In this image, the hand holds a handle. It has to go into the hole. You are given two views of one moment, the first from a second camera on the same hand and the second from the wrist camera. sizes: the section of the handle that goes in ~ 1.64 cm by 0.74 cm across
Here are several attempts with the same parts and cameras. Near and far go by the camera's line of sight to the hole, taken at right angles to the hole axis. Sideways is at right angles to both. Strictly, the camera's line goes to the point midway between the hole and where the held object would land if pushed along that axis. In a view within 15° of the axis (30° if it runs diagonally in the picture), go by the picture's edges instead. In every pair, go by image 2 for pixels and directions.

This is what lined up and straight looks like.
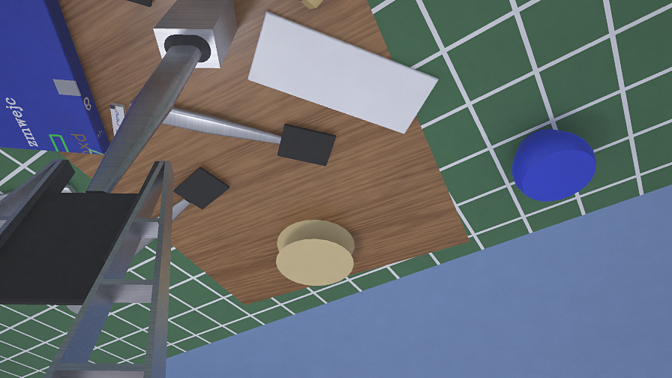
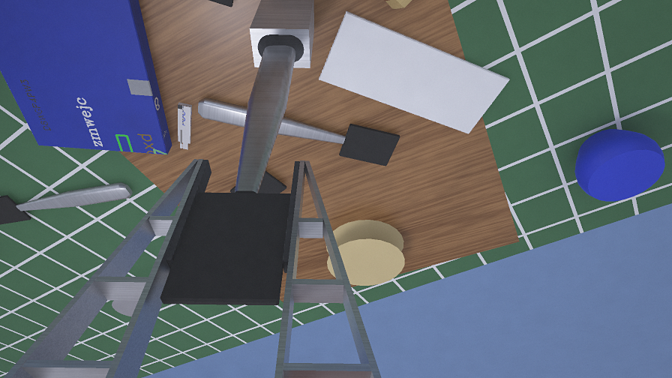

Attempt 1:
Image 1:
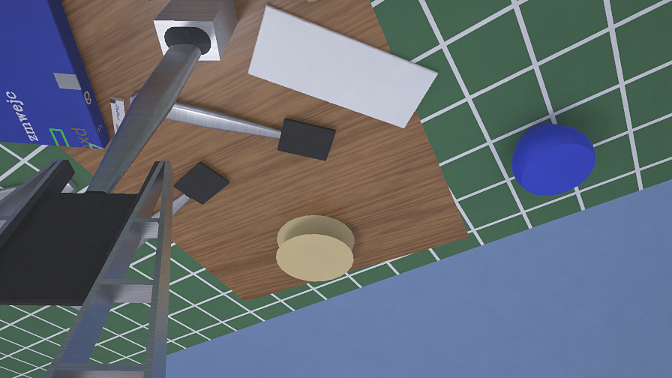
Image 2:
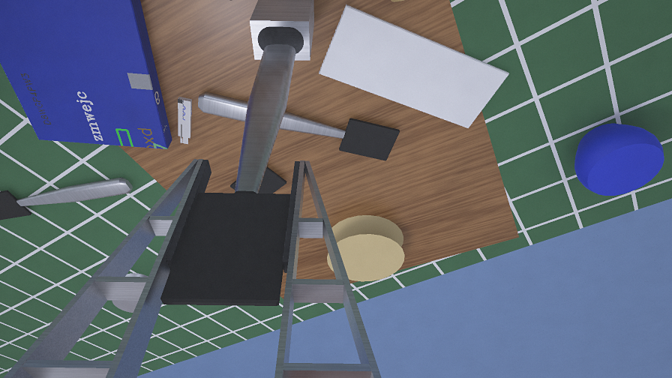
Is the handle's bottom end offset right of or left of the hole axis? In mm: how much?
1 mm right

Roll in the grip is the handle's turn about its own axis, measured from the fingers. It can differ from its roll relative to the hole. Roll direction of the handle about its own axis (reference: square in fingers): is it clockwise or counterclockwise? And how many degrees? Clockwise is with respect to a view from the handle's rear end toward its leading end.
0°

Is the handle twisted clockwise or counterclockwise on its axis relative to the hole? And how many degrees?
0°

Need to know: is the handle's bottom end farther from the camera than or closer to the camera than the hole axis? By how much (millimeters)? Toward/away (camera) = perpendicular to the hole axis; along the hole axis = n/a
2 mm farther

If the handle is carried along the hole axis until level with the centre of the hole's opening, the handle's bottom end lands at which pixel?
(281, 45)

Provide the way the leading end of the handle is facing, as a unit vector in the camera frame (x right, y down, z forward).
[0.01, -0.69, 0.72]

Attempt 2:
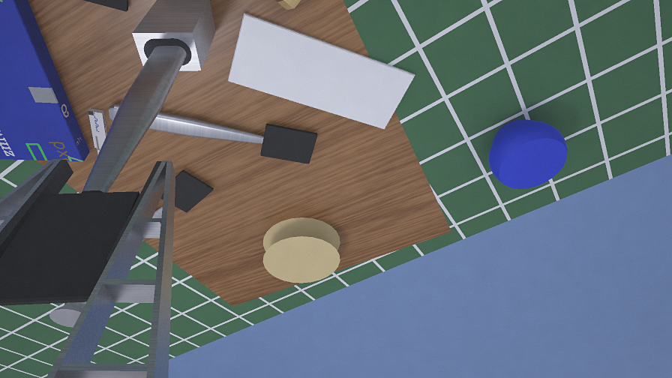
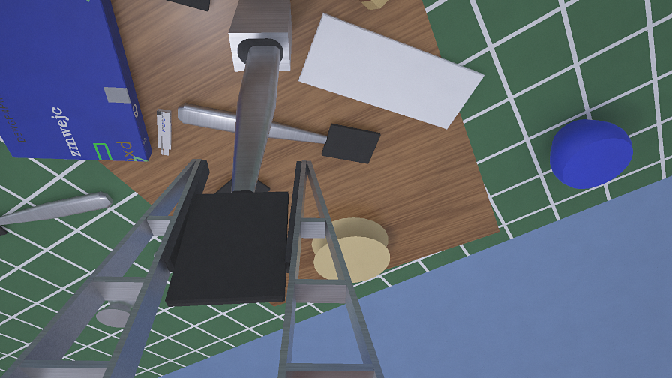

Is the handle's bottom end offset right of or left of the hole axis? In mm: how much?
2 mm right

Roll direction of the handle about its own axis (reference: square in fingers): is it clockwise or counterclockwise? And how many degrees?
0°

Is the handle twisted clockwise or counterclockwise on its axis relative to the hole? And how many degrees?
0°

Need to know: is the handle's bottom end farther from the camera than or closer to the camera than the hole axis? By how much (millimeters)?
3 mm closer

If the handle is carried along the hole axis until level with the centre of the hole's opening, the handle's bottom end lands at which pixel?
(265, 49)

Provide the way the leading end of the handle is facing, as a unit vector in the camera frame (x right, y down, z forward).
[-0.06, -0.68, 0.73]

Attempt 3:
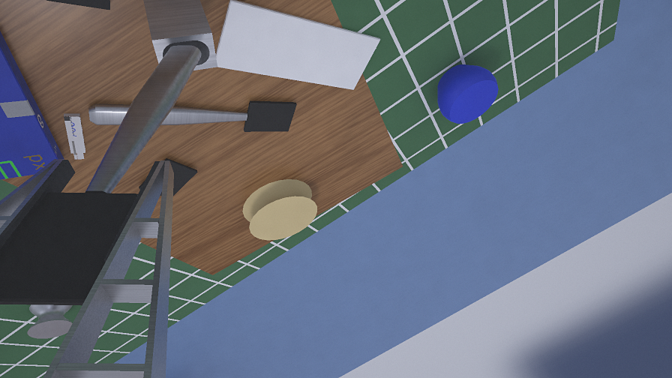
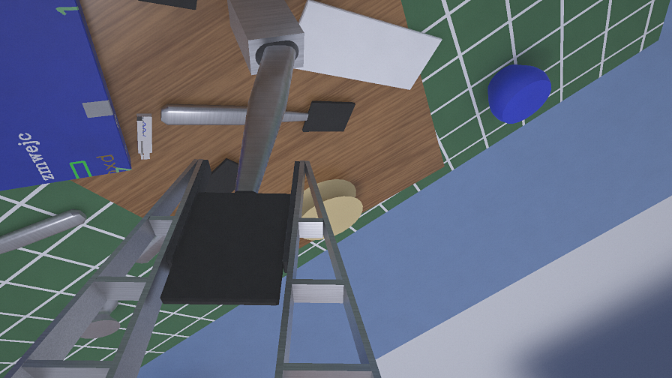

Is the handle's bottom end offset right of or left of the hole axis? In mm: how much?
3 mm right

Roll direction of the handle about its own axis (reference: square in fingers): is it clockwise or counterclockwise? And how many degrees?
0°

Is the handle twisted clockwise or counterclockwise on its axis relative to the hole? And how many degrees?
2° counterclockwise

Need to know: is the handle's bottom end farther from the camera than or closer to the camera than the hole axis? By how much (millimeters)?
5 mm closer

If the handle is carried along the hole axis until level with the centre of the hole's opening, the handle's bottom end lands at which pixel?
(278, 45)

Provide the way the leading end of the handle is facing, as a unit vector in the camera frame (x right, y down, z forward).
[0.01, -0.68, 0.73]

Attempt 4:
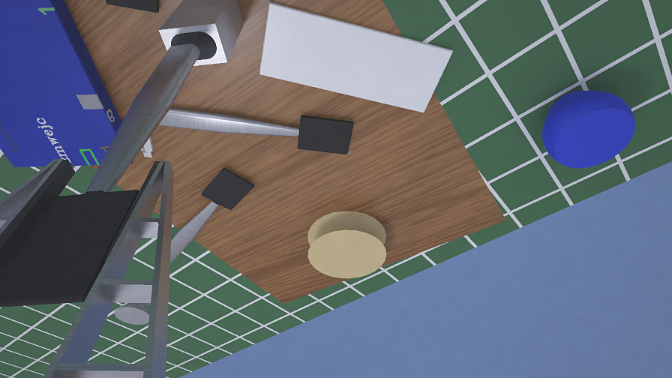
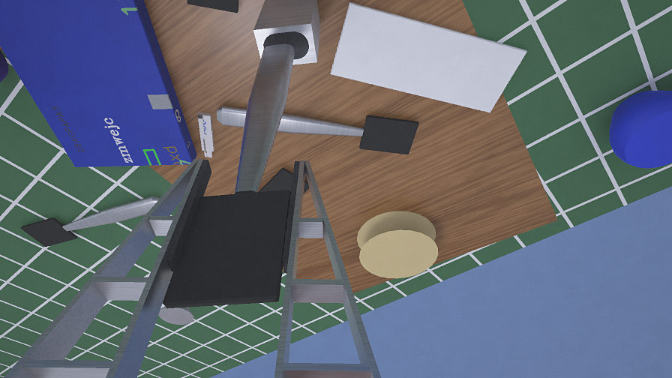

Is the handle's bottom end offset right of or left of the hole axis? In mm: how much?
3 mm left

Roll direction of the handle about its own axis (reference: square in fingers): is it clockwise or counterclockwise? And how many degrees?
7° counterclockwise

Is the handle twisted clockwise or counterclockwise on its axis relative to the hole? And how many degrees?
0°

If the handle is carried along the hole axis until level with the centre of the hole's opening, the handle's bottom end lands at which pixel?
(280, 45)

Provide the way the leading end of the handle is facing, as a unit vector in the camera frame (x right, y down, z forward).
[0.00, -0.69, 0.72]

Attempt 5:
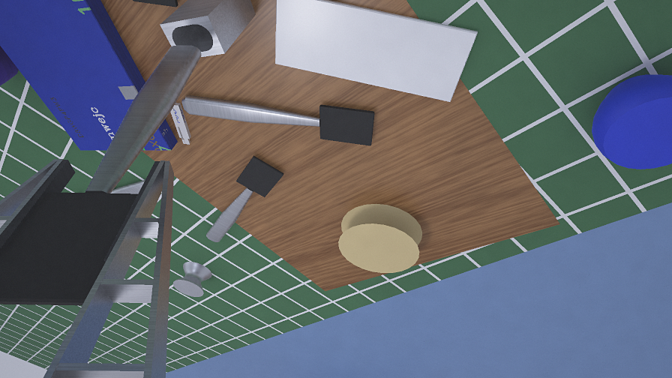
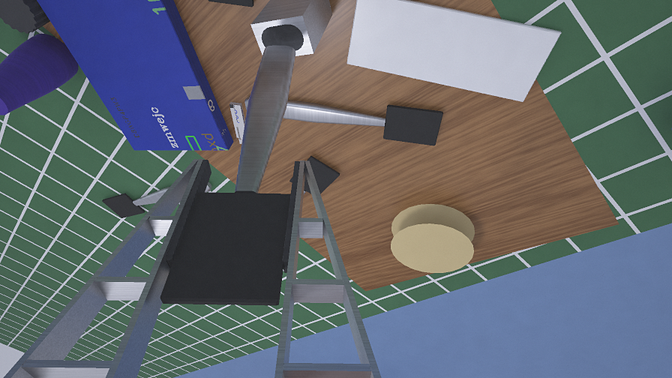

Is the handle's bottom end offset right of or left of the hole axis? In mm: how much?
2 mm right

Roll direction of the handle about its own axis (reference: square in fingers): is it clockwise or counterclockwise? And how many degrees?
0°

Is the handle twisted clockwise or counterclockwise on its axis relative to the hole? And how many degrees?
15° clockwise

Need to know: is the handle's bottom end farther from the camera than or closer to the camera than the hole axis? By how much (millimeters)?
1 mm closer

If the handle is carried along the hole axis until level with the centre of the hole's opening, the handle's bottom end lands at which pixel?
(286, 39)

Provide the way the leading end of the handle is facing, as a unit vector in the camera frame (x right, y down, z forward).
[0.01, -0.68, 0.73]
